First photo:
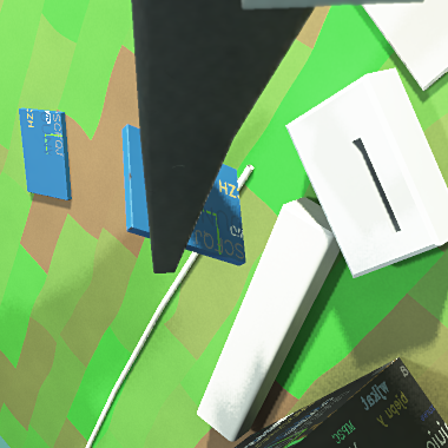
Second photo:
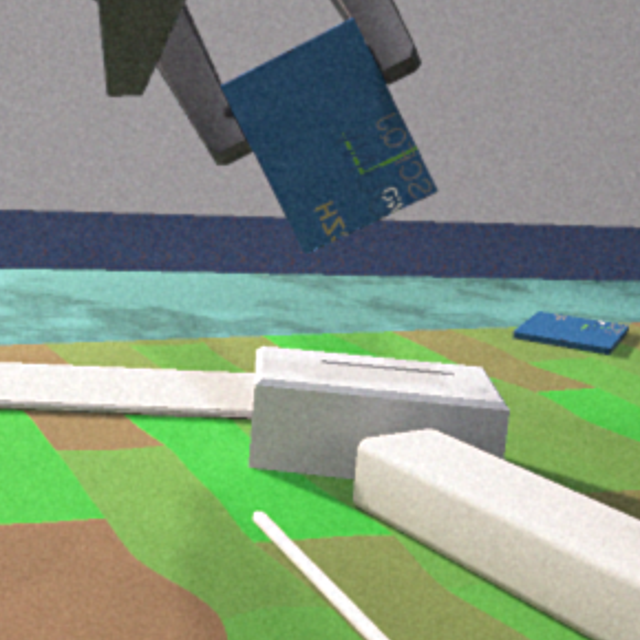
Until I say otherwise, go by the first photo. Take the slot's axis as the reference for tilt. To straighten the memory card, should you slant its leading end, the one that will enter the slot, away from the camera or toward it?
away
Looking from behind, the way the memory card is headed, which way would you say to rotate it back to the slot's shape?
Clockwise.
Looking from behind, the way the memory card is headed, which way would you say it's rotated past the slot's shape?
Counterclockwise.
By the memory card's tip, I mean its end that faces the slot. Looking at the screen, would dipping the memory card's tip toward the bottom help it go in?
No
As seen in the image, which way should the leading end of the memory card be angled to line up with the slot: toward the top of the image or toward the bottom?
top
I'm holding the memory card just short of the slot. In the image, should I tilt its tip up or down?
Up
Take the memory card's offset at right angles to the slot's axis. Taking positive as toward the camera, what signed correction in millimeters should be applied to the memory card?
+18.5 mm
